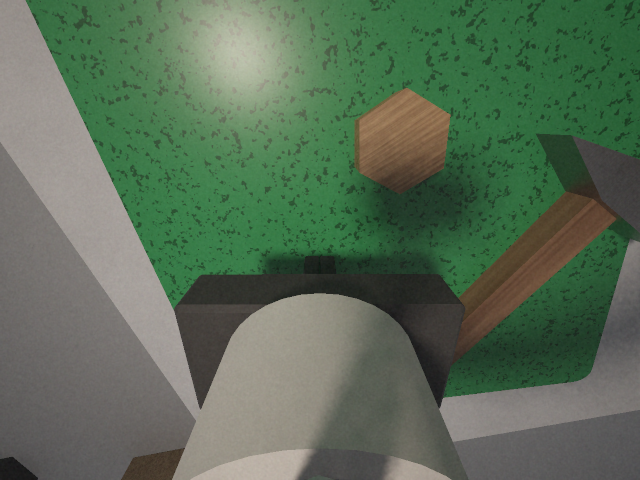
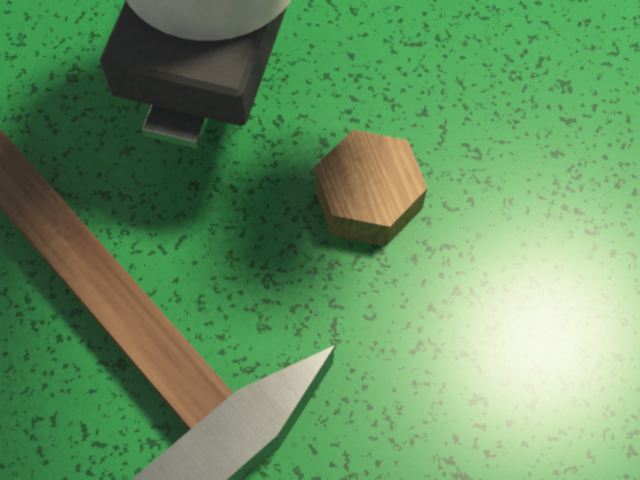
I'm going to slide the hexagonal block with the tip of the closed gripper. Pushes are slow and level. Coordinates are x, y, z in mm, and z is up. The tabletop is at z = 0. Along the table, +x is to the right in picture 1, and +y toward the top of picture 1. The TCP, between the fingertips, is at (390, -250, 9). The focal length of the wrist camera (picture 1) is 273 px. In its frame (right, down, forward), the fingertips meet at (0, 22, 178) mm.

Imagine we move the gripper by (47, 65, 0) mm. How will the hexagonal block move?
It slides, and turns counterclockwise by about 30° (seen from above).
